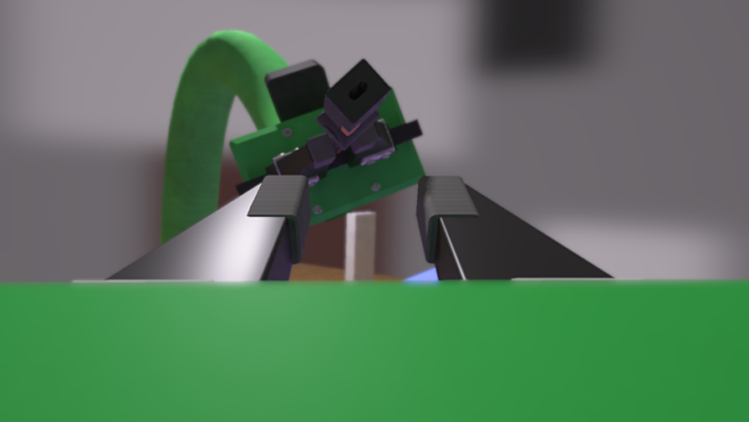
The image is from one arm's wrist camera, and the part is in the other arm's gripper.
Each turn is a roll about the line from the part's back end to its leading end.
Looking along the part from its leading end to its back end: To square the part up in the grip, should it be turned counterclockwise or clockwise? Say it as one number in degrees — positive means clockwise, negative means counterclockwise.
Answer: 23
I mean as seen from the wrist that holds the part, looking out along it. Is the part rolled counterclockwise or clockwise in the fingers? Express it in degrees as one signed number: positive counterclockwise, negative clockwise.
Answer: -23
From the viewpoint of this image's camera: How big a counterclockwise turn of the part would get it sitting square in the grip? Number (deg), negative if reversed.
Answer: -23
